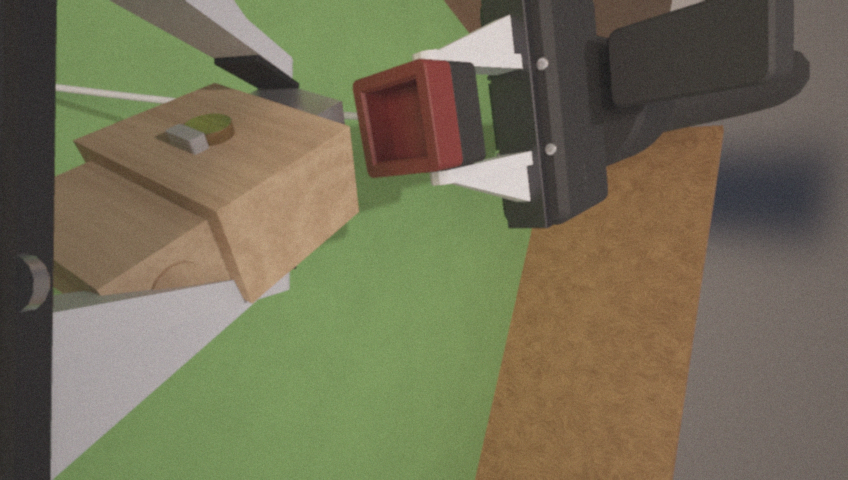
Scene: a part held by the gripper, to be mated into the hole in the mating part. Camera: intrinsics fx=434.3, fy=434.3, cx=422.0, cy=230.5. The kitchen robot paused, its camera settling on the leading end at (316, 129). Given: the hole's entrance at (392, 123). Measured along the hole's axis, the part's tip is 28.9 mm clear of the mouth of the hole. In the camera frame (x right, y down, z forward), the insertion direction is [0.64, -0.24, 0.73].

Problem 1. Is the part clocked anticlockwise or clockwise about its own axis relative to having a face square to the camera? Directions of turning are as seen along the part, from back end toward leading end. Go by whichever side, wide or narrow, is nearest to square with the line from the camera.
Clockwise

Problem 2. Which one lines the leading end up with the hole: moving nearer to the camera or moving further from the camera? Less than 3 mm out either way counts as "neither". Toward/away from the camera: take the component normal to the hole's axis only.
neither

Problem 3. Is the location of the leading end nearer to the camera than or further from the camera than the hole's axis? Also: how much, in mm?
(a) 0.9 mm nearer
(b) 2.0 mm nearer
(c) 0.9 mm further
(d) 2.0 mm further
b

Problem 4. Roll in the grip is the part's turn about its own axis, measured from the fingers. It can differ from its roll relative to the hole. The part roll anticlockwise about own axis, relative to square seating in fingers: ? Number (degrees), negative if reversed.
-24

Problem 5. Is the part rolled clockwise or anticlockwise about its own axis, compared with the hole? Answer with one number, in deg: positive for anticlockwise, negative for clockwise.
-26

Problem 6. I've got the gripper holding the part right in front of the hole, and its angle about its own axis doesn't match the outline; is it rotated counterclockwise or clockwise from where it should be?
It's rotated 26° clockwise from where it should be.

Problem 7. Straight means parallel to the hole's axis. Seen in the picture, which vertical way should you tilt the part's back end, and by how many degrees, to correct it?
Up, 20°

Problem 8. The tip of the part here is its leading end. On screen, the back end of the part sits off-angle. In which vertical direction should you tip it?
Up

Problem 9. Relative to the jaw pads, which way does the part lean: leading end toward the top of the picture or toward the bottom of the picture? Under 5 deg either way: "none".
Up

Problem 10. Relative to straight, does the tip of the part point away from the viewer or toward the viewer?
away

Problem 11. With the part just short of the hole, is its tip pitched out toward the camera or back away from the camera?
Back away from the camera
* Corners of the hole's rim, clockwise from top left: (362, 94), (413, 78), (425, 155), (374, 163)
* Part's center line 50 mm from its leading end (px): (115, 249)
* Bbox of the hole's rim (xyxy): [362, 78, 425, 163]
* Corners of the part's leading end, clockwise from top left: (279, 82), (342, 101), (350, 173), (294, 152)
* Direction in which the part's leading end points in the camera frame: [0.52, -0.56, 0.65]
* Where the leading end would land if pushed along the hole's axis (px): (397, 121)
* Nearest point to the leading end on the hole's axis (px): (311, 131)
